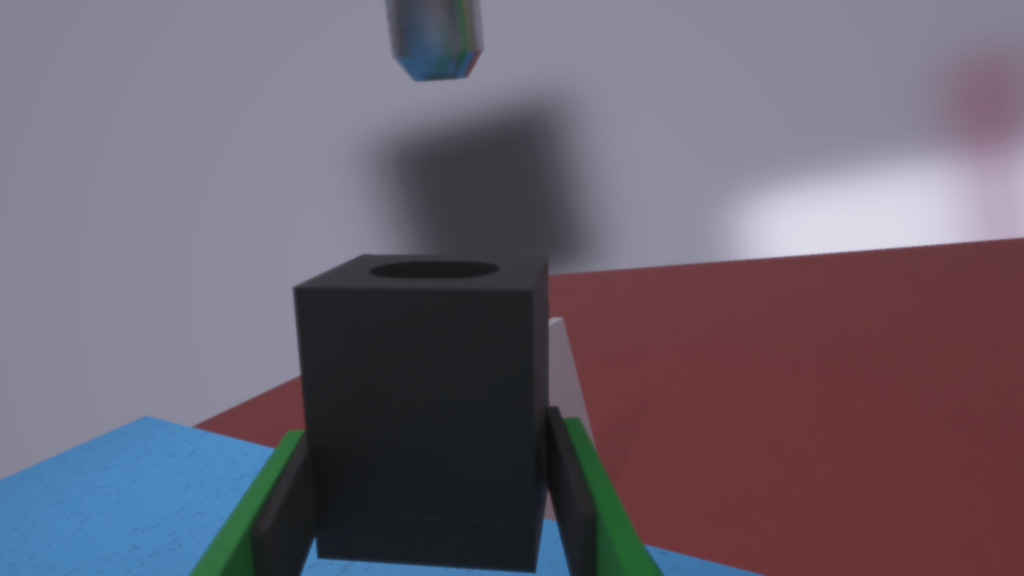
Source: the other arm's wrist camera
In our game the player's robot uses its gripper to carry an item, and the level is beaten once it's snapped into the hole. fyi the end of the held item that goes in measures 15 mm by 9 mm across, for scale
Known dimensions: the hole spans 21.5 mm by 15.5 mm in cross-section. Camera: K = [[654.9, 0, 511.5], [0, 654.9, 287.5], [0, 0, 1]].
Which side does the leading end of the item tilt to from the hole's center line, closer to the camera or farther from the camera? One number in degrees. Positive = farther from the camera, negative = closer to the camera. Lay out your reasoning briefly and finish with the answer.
Leading end at [440, 79]
10 mm back along its center line: [433, 11]
If it were straight, that would be at [438, 12]
The difference has a component of 2.1 px closer to the camera
At about 1.27 px/mm, that's 2.1 / 1.27 = 1.7 mm
Its back end leans asin(1.7 / 10) = 10° that way, so its leading end points farther from the camera
Answer: 10
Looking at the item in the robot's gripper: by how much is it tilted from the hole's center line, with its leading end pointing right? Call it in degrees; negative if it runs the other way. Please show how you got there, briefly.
Leading end at [440, 79]
10 mm back along its center line: [433, 11]
If it were straight, that would be at [438, 12]
The difference has a component of 5.0 px left
At about 6.44 px/mm, that's 5.0 / 6.44 = 0.8 mm
Its back end leans asin(0.8 / 10) = 5° that way, so its leading end points right
Answer: 5
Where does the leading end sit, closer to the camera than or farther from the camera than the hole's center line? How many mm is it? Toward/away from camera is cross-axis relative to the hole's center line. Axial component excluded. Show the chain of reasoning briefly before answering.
Leading end at [440, 79], hole at [434, 269]
Gap along the axis ≈ 30.1 mm
Pushed straight in, it lands at [447, 263]
Its miss has a component of 5.1 px farther from the camera
Scale that way ≈ 1.07 px/mm
Offset = 5.1 / 1.07 = 4.8 mm
Answer: Farther, 4.8 mm
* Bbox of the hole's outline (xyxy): [369, 260, 500, 278]
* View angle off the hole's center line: 79°
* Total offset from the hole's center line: 5.2 mm
